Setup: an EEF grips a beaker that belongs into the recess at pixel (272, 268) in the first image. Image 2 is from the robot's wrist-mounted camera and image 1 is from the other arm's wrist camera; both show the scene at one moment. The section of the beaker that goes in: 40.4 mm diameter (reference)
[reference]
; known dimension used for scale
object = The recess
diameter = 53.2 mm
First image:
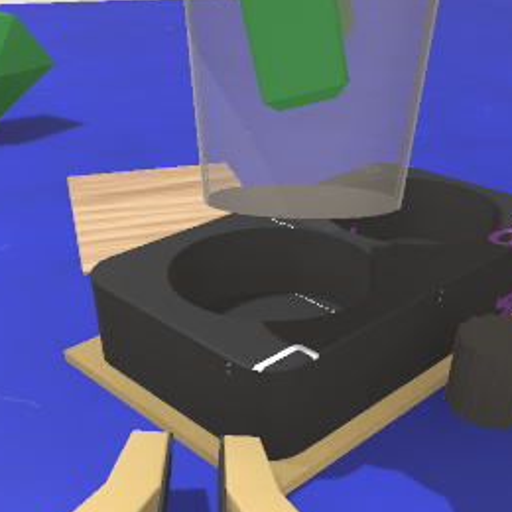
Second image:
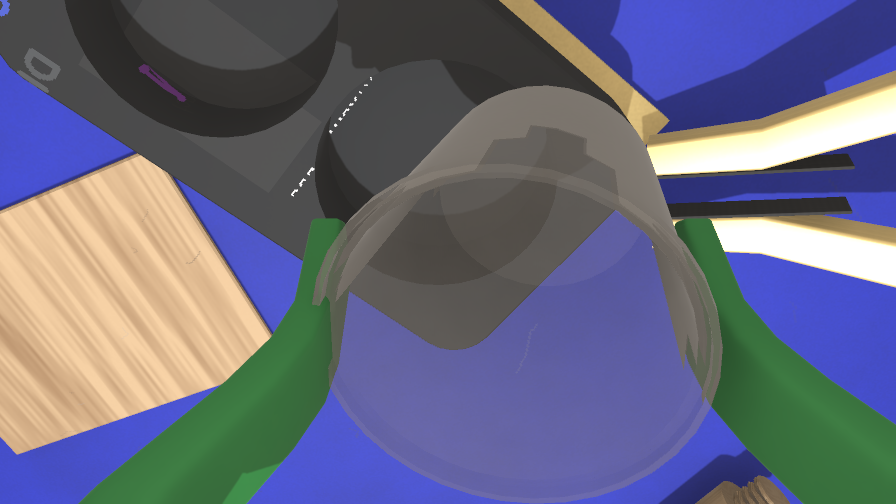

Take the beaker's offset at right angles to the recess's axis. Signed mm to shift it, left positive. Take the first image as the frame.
6 mm
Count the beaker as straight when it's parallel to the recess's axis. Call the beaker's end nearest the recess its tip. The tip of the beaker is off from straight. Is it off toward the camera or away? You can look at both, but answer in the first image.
toward
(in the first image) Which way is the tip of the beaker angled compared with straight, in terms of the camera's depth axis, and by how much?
Toward the camera, 11.7°
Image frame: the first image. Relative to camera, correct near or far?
Far
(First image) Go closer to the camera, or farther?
Farther.
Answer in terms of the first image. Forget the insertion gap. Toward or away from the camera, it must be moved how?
Away from the camera
